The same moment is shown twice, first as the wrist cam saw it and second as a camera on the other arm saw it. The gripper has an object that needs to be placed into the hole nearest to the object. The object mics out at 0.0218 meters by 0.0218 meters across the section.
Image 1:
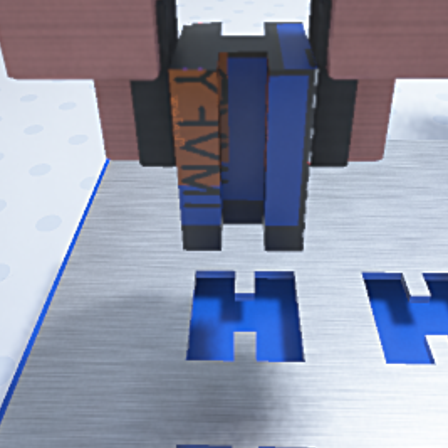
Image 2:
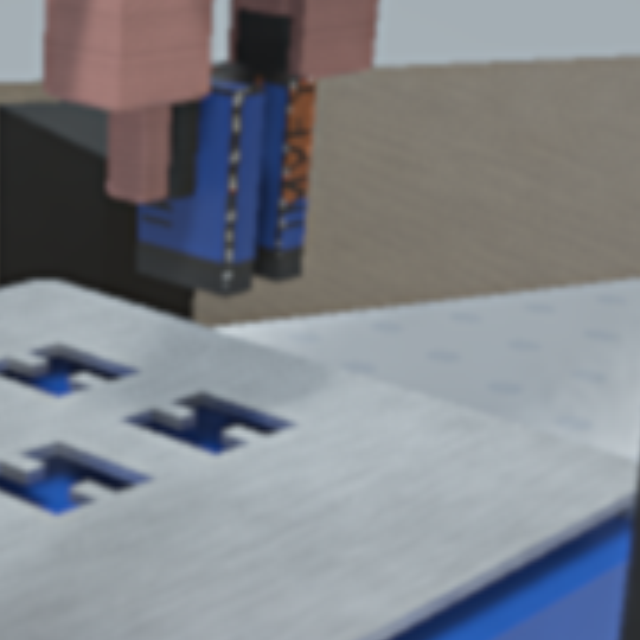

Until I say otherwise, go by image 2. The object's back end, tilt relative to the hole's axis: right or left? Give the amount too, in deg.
0°

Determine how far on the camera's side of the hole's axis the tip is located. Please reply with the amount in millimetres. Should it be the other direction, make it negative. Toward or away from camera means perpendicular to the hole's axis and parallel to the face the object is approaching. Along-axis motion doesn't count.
0

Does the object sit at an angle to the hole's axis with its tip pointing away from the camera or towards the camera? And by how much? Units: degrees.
0°
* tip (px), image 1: (242, 211)
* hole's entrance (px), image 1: (244, 311)
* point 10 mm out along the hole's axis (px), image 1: (244, 280)
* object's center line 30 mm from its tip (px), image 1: (242, 74)
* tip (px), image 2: (219, 274)
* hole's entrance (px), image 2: (209, 422)
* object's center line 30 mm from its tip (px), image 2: (229, 108)
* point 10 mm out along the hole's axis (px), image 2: (211, 372)
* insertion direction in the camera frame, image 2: [-0.05, 0.89, 0.46]
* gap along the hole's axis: 29 mm
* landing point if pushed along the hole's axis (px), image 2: (210, 421)
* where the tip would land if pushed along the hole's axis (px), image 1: (243, 311)
